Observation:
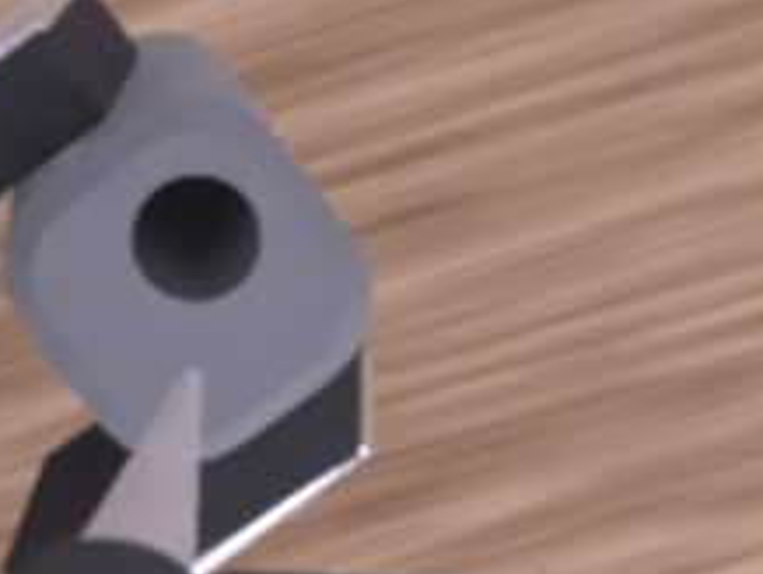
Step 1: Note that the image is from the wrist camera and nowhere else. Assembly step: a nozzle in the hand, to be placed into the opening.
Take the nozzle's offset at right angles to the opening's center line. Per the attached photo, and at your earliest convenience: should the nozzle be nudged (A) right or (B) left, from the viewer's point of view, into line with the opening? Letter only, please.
A

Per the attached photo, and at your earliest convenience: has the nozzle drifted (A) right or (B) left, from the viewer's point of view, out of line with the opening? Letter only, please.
B

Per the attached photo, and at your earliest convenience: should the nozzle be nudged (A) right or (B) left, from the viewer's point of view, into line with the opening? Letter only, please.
A

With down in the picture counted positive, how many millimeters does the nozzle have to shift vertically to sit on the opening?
-6.4 mm

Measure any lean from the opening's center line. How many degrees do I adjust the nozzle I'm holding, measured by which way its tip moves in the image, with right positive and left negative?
-7°

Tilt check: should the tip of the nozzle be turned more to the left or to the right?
left
